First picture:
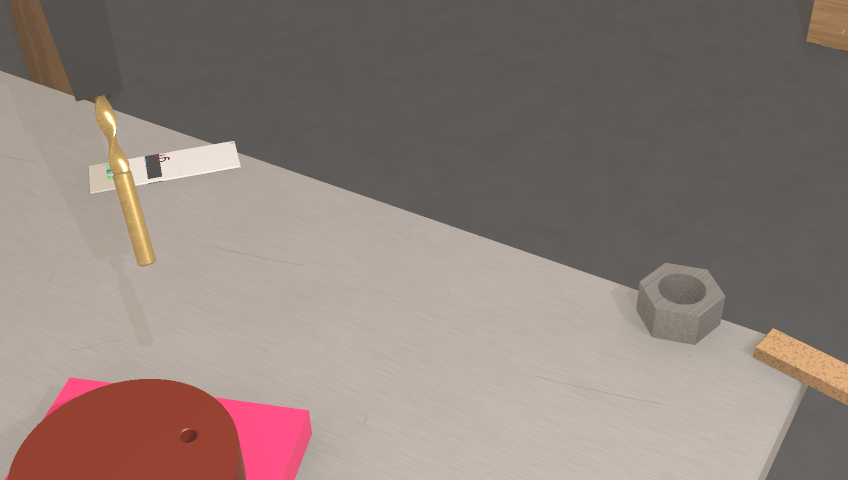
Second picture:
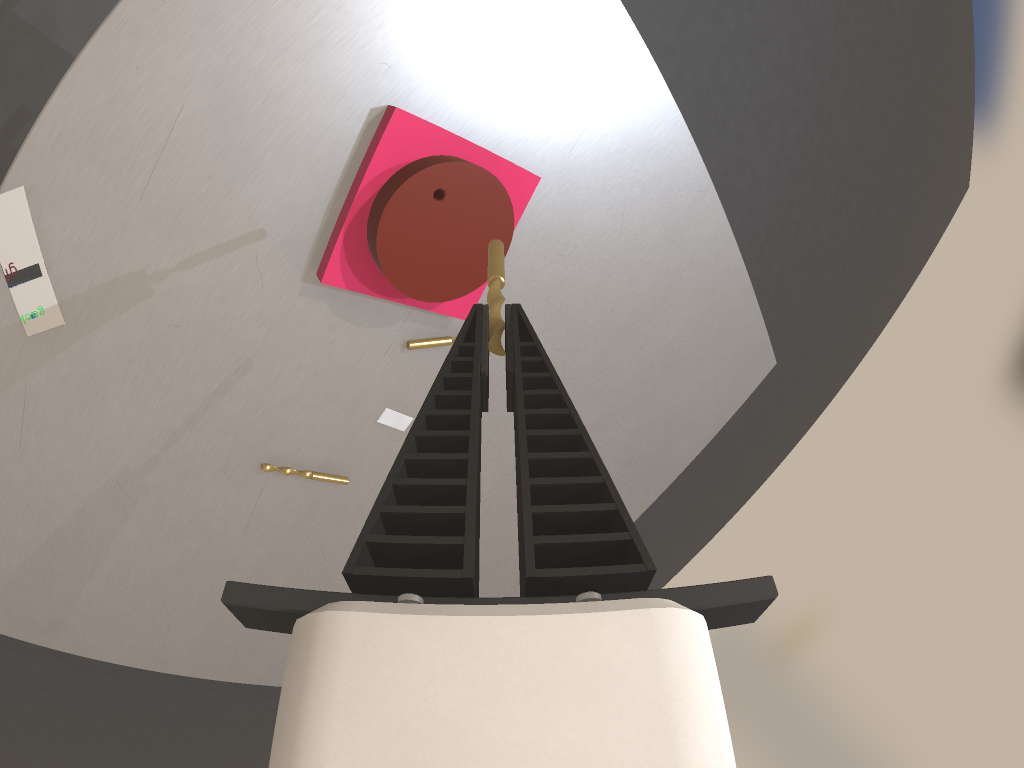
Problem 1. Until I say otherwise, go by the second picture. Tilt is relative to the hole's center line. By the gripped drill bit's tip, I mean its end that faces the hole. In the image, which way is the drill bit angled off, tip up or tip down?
Tip up

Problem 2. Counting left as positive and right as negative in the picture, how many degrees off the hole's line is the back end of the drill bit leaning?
28°

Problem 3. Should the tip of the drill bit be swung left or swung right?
It should be swung left.

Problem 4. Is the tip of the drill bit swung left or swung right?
It's swung right.

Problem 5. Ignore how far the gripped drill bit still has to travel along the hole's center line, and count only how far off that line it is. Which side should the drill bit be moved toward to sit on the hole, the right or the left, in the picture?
right

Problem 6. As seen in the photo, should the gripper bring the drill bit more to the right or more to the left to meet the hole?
It should bring it more to the right.

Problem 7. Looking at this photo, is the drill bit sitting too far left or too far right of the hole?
It's sitting too far left.
